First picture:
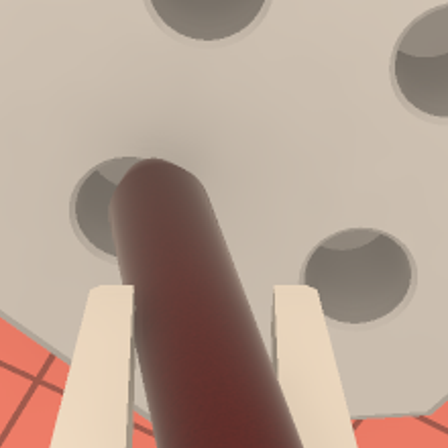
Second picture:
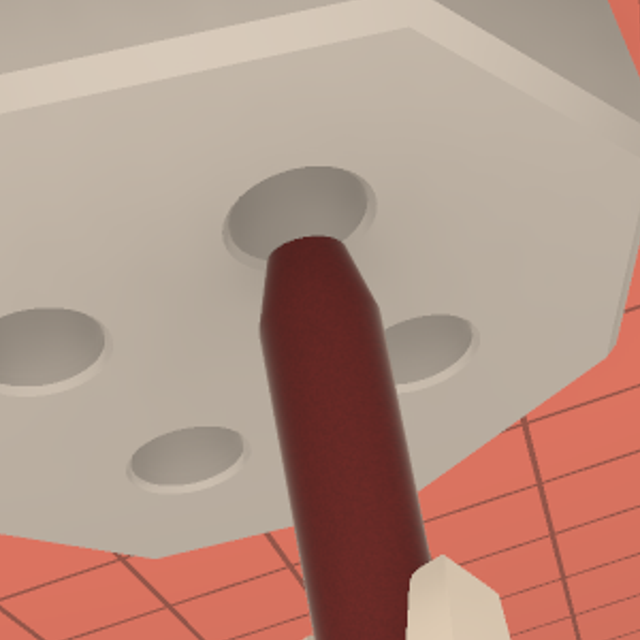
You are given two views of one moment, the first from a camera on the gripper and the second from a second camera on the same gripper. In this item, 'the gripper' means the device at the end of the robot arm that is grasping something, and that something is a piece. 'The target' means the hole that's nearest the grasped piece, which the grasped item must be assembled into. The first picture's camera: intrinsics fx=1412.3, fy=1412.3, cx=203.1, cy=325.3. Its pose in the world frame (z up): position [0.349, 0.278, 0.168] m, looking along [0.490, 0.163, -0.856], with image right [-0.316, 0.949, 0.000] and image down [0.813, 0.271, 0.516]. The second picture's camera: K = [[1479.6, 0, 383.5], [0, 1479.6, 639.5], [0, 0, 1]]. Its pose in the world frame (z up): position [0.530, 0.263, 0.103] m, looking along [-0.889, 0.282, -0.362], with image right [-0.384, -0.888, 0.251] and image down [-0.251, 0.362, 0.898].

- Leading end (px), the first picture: (152, 189)
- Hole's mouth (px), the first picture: (130, 213)
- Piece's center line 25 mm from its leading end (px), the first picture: (180, 281)
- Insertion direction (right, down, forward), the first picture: [0.00, -0.52, 0.86]
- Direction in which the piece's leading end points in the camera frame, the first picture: [-0.14, -0.46, 0.88]
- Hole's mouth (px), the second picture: (300, 221)
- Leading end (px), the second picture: (307, 257)
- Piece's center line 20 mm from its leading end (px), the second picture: (345, 454)
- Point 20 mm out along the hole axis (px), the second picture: (353, 406)
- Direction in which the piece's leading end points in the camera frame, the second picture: [-0.18, -0.95, 0.24]
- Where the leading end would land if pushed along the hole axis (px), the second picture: (305, 251)
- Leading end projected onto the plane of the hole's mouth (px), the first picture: (153, 186)
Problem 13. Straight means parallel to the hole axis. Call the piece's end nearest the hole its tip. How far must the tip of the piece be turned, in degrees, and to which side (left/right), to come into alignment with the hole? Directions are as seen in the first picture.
8 degrees, right
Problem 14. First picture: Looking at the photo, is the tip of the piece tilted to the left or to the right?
To the left.
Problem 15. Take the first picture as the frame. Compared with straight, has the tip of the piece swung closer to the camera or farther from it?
farther
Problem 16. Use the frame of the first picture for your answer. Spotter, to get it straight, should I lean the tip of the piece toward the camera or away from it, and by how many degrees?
Toward the camera, 4°
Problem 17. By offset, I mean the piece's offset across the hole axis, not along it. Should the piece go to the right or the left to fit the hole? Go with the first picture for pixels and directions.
It should go to the left.
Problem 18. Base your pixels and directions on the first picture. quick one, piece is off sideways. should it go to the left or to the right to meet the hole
to the left
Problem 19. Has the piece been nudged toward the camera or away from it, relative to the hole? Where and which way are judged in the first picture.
Toward it
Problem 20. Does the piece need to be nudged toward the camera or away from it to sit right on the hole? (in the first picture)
Away from it
